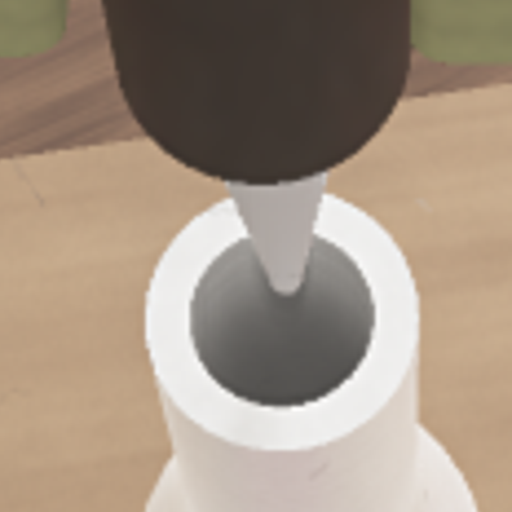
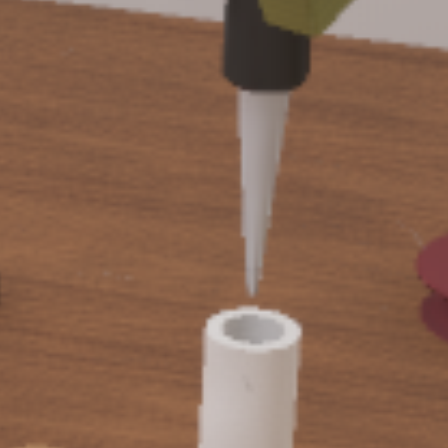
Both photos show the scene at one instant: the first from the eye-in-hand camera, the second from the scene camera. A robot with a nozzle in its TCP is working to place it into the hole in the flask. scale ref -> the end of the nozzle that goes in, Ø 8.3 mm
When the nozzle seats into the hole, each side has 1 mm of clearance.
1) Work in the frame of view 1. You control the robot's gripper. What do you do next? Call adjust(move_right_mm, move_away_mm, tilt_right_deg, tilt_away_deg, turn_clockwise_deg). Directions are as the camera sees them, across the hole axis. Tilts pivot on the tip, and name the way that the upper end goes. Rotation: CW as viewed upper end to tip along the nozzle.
adjust(-0.5, -0.3, 0, 0, 0)
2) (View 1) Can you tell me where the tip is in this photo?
[286, 279]
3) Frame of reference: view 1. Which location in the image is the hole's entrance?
[282, 317]
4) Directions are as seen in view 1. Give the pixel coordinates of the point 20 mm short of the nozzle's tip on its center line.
[274, 162]
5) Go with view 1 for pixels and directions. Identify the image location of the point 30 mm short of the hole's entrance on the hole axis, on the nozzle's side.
[261, 145]
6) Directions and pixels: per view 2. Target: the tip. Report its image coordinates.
[252, 292]
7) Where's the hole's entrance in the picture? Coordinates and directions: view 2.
[253, 329]
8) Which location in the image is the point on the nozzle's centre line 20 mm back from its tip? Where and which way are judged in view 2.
[259, 175]
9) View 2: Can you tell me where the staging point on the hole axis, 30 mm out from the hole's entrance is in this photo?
[264, 154]
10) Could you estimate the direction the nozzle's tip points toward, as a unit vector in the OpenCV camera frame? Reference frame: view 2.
[-0.02, 0.89, 0.45]
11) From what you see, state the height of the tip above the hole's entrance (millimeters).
6 mm
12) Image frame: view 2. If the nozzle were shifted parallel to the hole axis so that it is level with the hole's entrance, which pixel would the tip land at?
[249, 329]
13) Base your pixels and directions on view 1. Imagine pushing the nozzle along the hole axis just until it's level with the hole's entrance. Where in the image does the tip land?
[290, 312]
